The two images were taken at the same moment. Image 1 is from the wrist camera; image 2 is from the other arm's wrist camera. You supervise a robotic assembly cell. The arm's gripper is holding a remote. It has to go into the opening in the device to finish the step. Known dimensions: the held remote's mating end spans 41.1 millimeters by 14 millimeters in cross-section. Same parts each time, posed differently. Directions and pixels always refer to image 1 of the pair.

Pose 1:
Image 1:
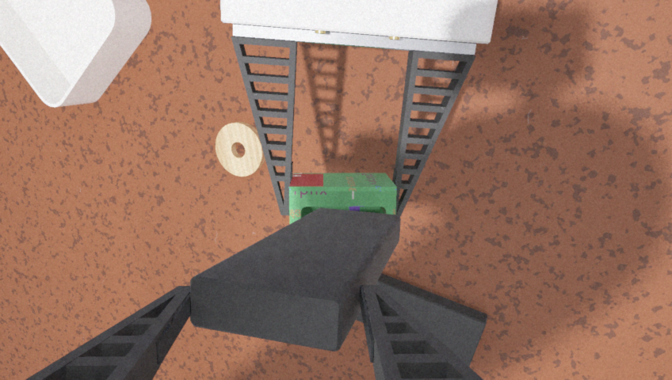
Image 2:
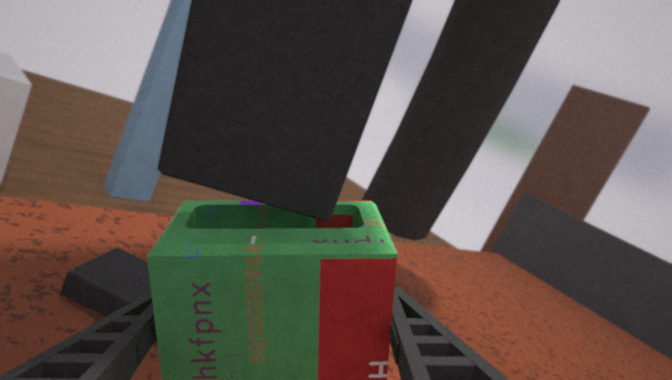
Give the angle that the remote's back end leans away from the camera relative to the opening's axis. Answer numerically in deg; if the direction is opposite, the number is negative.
-8.1
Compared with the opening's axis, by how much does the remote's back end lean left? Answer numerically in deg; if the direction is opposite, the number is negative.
15.5
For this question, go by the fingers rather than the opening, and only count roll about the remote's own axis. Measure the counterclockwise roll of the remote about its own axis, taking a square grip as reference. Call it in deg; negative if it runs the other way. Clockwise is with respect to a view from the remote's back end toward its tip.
-2.4
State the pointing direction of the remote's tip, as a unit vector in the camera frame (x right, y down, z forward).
[0.26, -0.12, 0.96]

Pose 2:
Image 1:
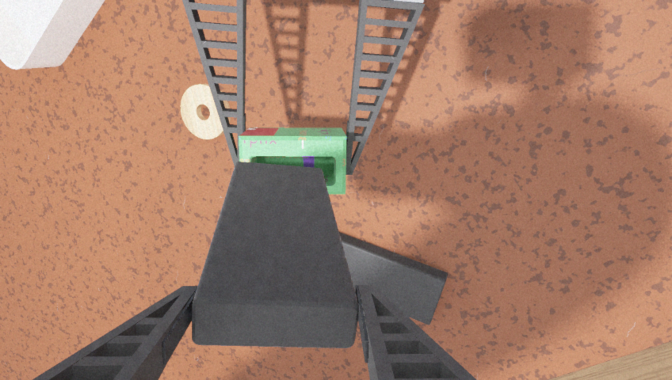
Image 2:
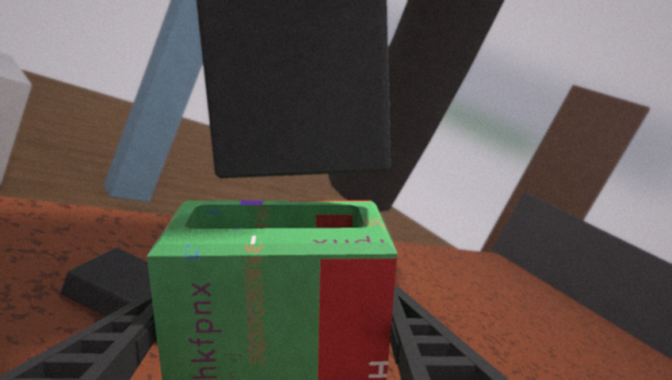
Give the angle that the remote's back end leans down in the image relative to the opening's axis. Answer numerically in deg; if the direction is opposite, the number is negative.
7.2
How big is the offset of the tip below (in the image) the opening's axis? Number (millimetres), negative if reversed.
1.0
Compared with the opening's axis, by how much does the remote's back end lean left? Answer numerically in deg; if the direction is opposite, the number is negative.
-3.8
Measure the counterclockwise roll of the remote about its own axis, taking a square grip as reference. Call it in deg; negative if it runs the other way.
-6.2
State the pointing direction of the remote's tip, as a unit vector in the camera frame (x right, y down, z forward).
[-0.11, -0.36, 0.93]
